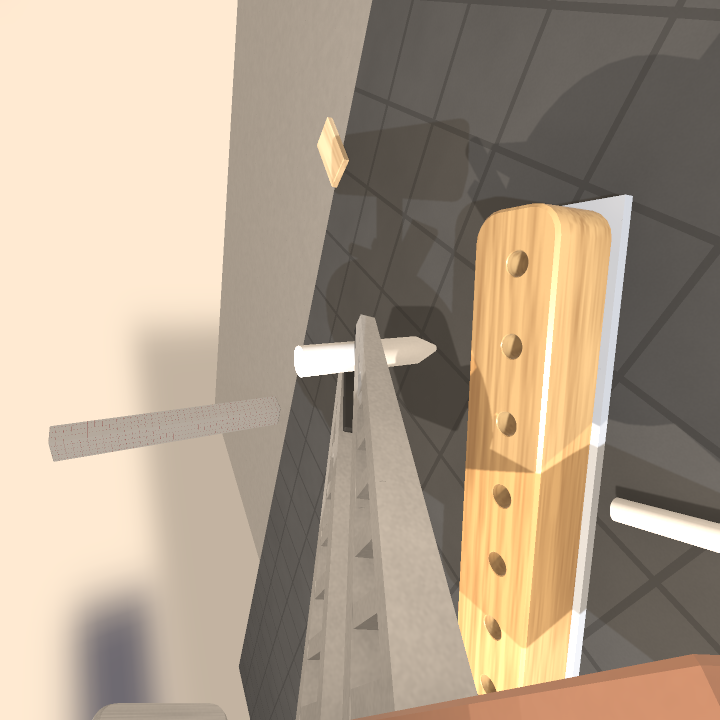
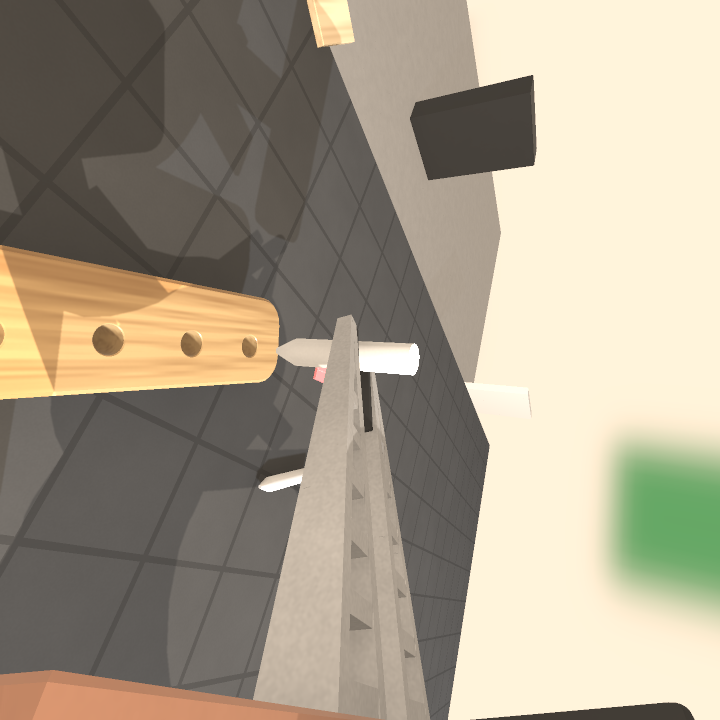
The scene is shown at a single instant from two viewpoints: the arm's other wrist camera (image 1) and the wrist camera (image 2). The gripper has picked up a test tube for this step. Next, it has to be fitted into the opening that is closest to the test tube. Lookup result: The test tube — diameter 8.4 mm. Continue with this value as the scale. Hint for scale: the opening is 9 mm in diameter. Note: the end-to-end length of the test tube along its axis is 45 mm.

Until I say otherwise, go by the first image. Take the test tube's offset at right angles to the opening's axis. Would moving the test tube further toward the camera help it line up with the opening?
No

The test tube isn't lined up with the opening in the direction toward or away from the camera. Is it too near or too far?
Too near

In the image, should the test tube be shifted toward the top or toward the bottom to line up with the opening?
Toward the bottom

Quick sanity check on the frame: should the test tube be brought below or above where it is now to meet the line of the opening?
Below

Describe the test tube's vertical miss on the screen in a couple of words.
Too far up
